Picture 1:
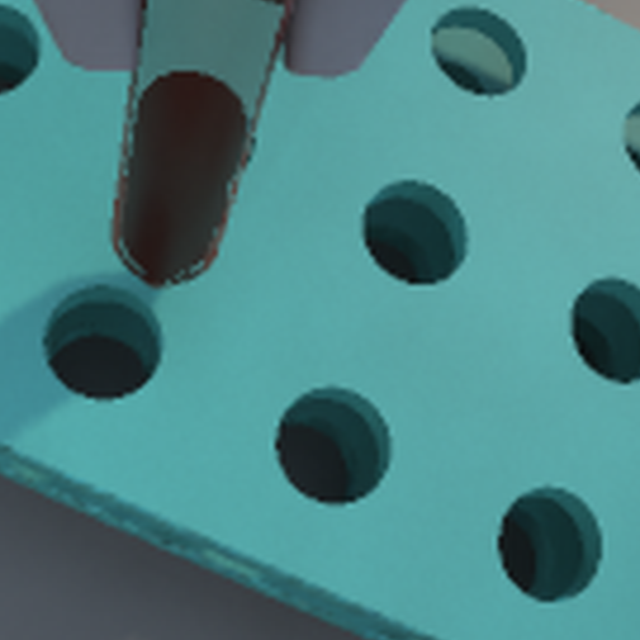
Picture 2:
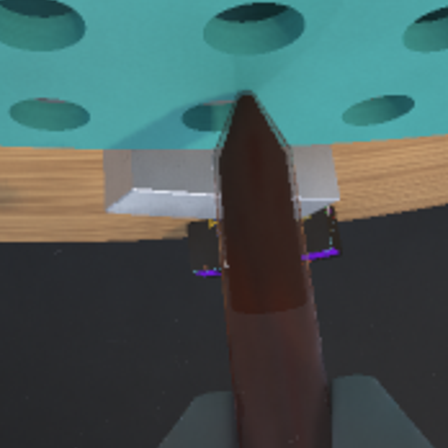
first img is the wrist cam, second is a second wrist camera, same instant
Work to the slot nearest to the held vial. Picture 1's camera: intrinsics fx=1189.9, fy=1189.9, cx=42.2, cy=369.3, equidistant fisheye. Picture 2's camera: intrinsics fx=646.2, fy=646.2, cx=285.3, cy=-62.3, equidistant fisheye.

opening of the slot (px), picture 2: (221, 117)
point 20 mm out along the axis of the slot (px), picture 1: (113, 284)
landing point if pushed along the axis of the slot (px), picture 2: (245, 93)

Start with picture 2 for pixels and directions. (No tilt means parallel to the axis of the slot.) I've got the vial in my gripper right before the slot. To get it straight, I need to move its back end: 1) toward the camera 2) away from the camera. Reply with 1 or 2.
2

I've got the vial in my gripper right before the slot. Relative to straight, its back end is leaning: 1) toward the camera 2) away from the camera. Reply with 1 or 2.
1
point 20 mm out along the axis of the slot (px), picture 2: (233, 231)
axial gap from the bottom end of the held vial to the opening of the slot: 0.3 mm

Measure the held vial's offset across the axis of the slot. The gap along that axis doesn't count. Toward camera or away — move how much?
8.8 mm away from the camera.

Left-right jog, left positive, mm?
4.4 mm
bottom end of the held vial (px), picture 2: (245, 94)
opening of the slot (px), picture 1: (103, 341)
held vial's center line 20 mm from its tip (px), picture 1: (175, 191)
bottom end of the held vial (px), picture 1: (156, 277)
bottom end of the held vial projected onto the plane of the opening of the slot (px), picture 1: (156, 278)

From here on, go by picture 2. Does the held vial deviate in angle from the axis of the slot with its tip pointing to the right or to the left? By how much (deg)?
1° right
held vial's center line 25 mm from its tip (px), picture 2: (262, 246)

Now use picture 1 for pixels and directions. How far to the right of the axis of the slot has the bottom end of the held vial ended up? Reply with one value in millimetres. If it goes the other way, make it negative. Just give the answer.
4.2
